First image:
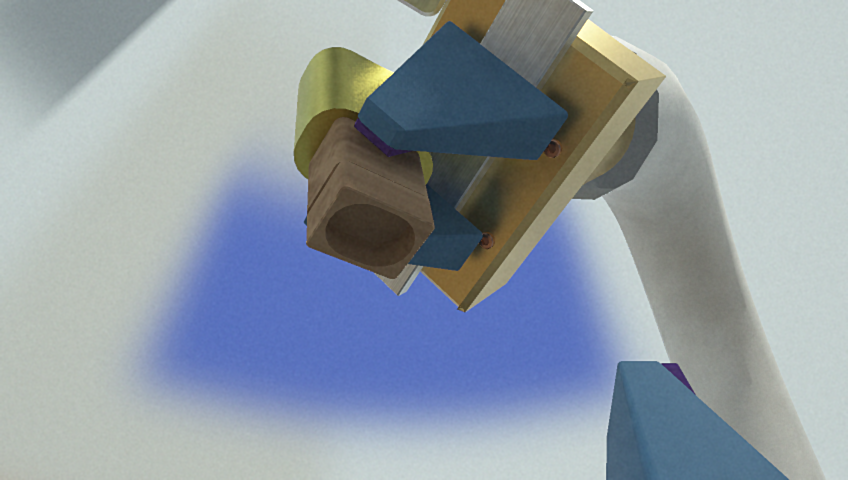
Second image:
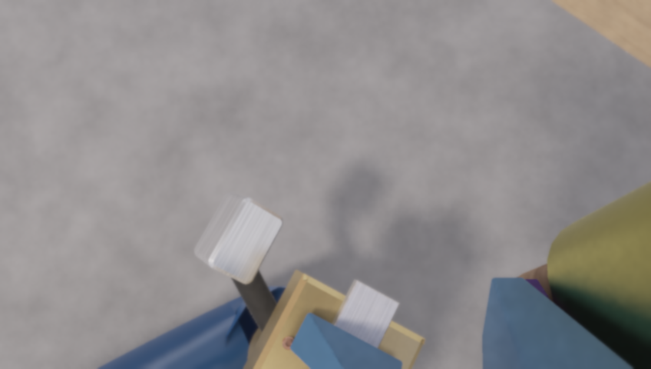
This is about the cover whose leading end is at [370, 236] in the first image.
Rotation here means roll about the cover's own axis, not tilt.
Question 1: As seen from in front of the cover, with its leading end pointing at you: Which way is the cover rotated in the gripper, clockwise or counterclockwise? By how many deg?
Clockwise, 4°
